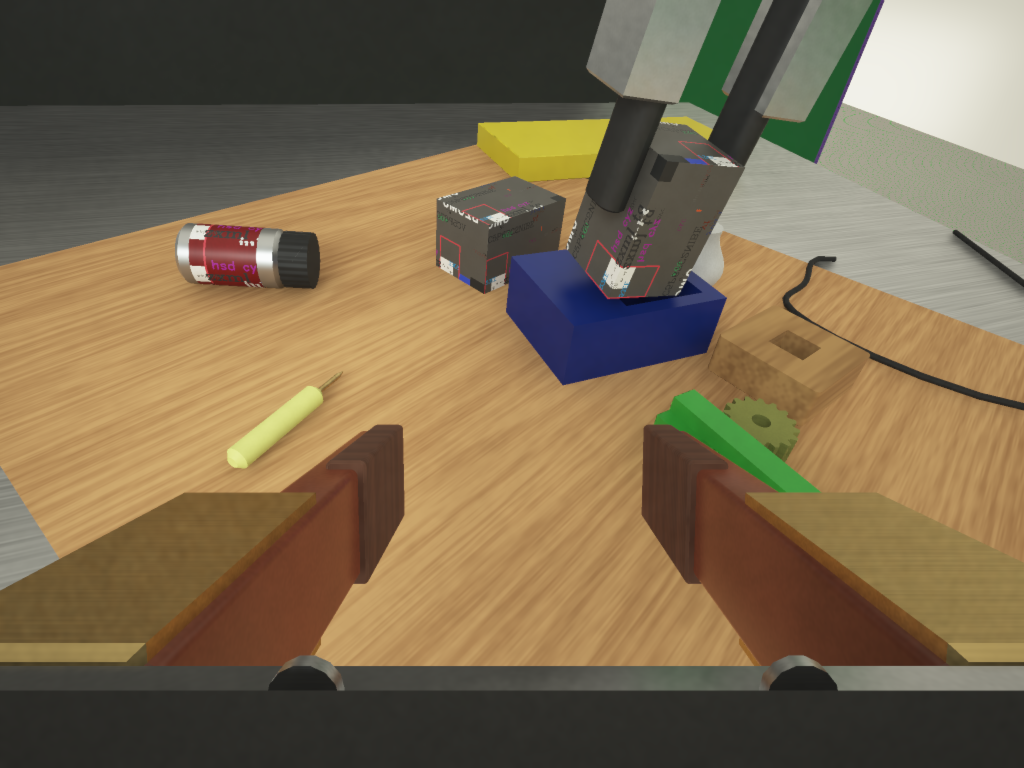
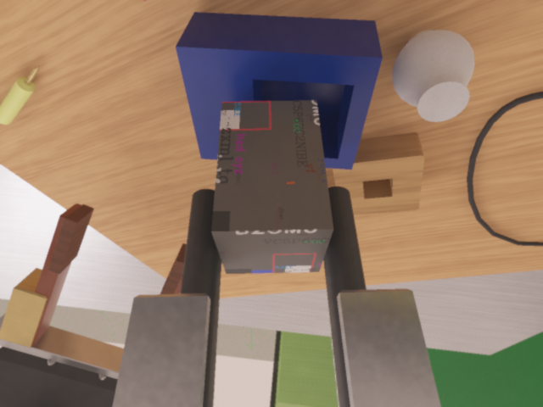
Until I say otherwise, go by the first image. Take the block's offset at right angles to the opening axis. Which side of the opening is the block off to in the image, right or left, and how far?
Left, 7.6 mm

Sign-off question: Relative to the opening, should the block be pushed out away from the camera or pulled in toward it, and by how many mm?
Out away from the camera, 9.5 mm

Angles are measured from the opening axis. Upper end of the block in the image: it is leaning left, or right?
right
